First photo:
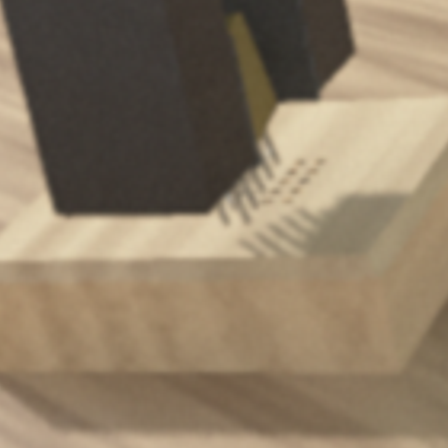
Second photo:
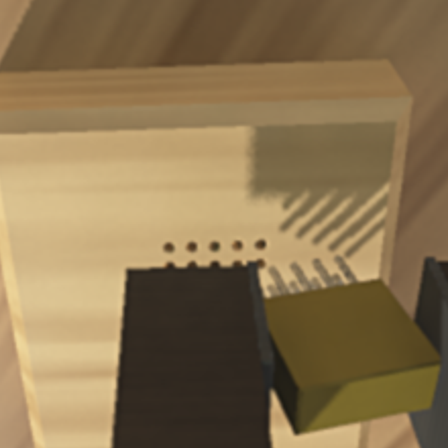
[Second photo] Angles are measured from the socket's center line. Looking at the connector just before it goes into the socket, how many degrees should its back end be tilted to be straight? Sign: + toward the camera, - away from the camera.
+5°
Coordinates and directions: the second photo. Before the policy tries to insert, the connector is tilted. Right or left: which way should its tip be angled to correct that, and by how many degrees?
Right, 13 degrees
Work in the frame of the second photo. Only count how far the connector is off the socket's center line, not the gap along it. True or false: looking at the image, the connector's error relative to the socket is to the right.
True
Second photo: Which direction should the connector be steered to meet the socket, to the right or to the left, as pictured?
It should be steered to the left.
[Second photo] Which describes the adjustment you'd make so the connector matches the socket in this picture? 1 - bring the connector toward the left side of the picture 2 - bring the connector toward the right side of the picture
1
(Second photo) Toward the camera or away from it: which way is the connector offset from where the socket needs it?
Away
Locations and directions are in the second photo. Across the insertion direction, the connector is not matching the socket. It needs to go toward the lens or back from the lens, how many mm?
Toward the lens, 2.3 mm.
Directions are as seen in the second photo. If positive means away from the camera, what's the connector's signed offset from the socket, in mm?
+2.3 mm
